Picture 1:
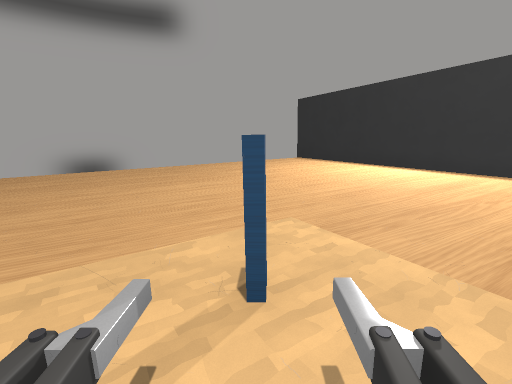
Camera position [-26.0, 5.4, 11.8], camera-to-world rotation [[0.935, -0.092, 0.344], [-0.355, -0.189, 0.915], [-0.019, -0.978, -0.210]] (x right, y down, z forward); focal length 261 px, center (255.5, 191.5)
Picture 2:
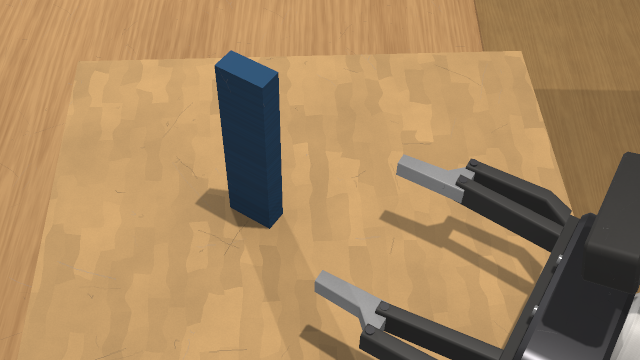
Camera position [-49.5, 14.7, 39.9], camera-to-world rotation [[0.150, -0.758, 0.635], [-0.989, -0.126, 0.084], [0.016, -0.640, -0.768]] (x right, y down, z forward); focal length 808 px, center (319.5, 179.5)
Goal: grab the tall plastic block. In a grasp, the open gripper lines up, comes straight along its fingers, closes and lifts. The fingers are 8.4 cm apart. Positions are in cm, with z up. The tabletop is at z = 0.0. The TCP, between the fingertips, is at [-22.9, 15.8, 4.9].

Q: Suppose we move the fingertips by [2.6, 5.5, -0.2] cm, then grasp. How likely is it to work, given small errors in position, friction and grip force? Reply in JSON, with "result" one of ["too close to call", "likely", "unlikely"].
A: {"result": "too close to call"}
